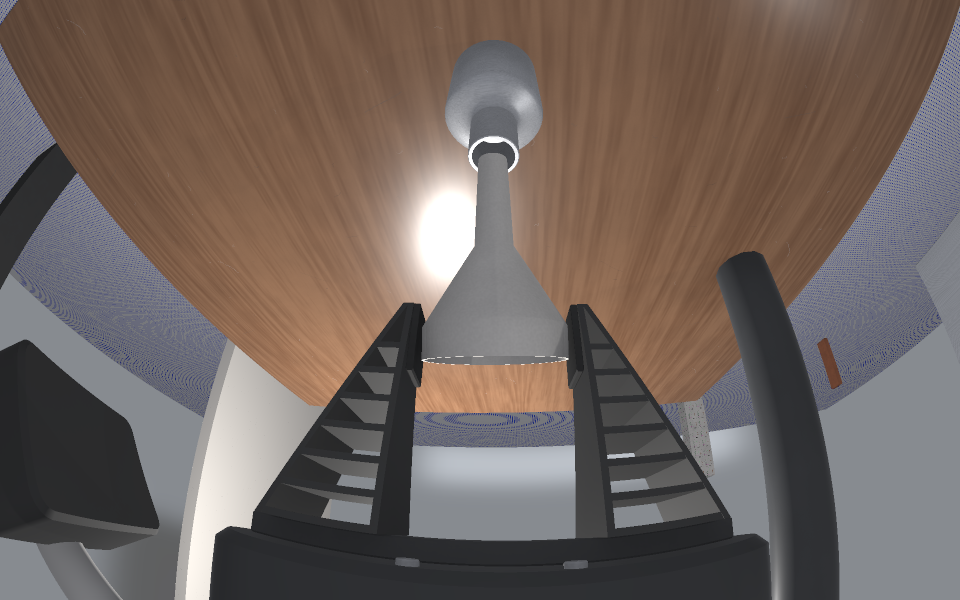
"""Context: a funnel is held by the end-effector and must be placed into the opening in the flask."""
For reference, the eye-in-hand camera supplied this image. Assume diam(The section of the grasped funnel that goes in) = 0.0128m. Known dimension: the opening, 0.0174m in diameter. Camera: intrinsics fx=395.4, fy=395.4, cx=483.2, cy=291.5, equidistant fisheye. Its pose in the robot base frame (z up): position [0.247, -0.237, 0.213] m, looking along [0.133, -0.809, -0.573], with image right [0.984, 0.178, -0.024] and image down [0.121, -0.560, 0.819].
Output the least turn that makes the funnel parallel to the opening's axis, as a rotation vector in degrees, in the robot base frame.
[-21, -5, 0]

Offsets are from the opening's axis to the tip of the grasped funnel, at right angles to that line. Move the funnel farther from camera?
Yes

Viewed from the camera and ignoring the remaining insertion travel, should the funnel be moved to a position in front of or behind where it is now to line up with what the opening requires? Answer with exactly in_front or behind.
behind

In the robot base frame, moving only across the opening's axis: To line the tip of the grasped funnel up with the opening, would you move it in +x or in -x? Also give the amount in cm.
+x, 0.19 cm

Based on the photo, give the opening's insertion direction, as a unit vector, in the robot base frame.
[0.00, 0.00, -1.00]

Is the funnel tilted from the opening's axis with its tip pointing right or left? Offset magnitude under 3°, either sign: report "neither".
neither

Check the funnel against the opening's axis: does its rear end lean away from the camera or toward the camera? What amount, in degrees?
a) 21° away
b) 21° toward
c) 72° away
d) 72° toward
a

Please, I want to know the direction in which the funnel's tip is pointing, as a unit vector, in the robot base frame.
[-0.09, 0.35, -0.93]

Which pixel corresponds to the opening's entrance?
(493, 156)

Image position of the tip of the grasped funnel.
(492, 160)

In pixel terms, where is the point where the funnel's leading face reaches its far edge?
(492, 167)

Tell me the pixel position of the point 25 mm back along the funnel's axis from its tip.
(493, 223)

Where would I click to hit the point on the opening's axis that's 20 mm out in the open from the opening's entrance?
(493, 188)

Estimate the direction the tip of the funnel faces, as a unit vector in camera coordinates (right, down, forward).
[0.00, -0.97, 0.23]

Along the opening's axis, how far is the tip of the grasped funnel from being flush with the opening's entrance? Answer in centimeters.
1.46 cm

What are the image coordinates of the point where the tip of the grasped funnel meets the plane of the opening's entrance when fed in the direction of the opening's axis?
(492, 138)

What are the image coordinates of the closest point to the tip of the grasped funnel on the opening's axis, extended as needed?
(493, 179)

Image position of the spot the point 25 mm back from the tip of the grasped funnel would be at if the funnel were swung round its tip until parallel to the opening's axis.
(492, 207)

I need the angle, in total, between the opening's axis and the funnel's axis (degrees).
21°
